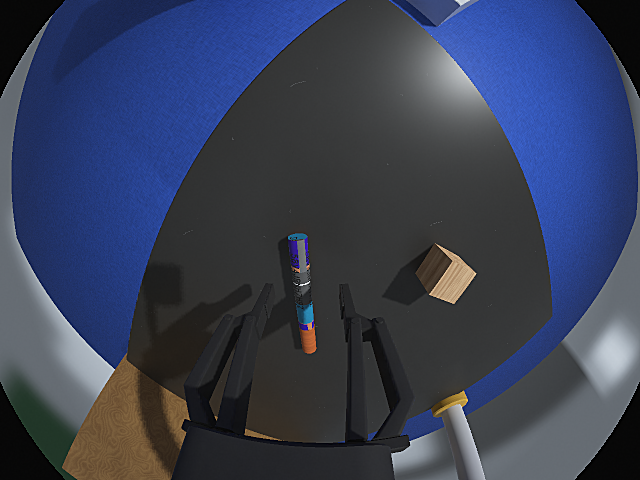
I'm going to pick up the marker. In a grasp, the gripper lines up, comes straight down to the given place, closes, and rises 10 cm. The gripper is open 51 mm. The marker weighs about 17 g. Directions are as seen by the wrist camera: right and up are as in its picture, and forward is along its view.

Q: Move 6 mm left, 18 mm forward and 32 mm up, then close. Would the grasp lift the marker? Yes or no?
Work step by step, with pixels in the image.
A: Open fingertips: (271, 249) and (330, 249)
Their height above the table: 5 mm
Way in: clear.
The fingers overlap it by 11 mm from their tips.
Width at the pads: 15 mm
Once gripped, the pads press on it head-on.
Weight: about 17 g
Center of mass: (304, 304), 58 mm horizontally from the middle of where it's gripped
The pads can hold that.
Answer: Yes

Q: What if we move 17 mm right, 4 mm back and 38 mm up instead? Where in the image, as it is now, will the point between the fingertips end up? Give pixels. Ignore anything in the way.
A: (329, 242)

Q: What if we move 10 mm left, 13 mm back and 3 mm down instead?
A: (292, 299)
